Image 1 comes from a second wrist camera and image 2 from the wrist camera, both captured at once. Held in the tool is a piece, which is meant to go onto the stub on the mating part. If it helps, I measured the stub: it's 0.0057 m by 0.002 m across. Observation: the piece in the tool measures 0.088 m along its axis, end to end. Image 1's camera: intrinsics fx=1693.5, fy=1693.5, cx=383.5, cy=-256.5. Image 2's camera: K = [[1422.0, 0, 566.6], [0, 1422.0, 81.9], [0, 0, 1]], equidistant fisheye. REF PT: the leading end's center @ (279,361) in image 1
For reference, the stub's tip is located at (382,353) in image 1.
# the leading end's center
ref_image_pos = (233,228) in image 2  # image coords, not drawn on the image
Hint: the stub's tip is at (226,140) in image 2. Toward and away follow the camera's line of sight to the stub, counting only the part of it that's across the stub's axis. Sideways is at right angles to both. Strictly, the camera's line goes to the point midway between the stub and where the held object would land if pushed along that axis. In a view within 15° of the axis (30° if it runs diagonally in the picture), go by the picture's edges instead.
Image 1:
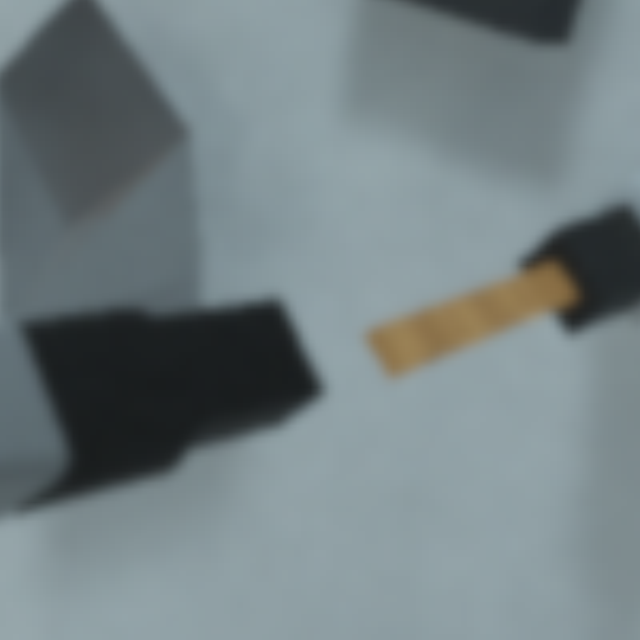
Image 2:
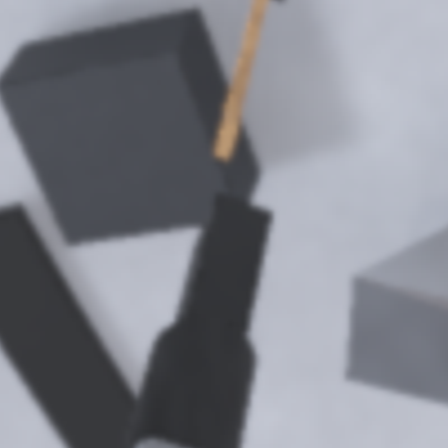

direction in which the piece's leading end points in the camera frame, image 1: [0.53, 0.19, 0.83]
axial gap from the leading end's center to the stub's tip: 12.4 mm
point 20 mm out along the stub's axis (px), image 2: (205,232)
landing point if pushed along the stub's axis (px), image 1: (339,340)

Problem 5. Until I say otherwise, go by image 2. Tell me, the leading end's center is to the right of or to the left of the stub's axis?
right

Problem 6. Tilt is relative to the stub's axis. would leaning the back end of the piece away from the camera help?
no

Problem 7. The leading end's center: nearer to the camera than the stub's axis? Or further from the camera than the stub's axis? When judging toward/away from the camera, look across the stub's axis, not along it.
further

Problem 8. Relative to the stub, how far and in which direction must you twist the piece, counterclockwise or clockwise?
Twist it 6° counterclockwise.

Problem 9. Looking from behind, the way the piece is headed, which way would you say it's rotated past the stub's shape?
Clockwise.
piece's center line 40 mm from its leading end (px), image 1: (19,414)
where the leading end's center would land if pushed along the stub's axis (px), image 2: (244,172)
